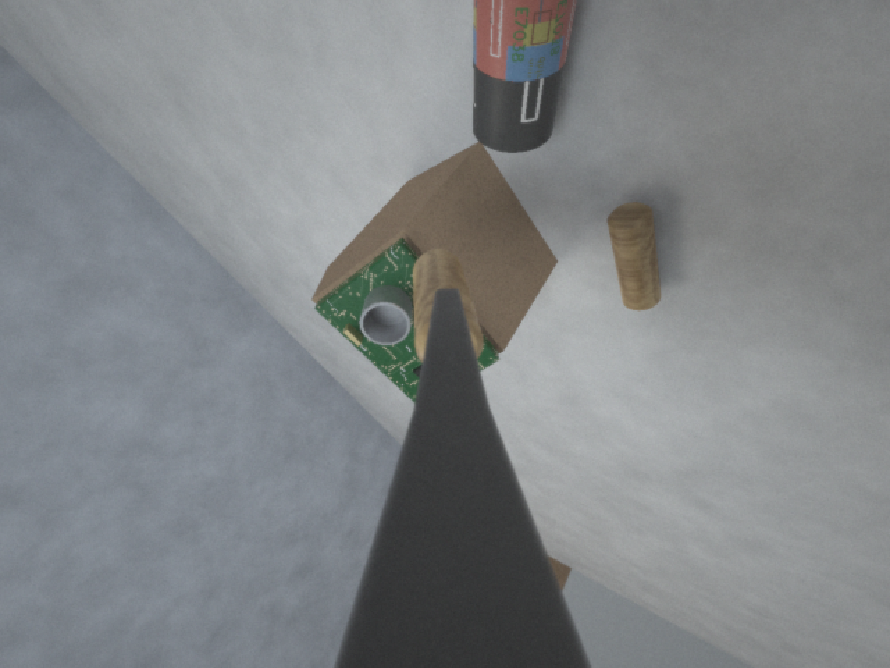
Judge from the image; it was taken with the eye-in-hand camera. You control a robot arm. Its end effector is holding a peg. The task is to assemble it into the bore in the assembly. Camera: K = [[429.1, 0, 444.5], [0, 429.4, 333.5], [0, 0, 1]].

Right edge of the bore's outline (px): (407, 326)
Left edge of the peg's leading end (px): (418, 269)

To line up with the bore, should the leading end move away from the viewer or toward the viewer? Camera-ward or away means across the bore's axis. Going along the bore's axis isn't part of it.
Away
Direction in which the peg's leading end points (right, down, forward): [-0.08, -0.50, 0.86]

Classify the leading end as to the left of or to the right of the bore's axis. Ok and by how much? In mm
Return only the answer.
Right, 18.9 mm
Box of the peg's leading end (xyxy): [418, 252, 456, 288]
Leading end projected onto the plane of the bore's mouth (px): (437, 265)
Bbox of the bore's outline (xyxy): [362, 305, 407, 343]
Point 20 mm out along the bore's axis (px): (380, 352)
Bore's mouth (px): (385, 324)
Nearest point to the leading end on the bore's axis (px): (384, 331)
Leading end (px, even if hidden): (437, 271)
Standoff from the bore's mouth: 5.4 mm
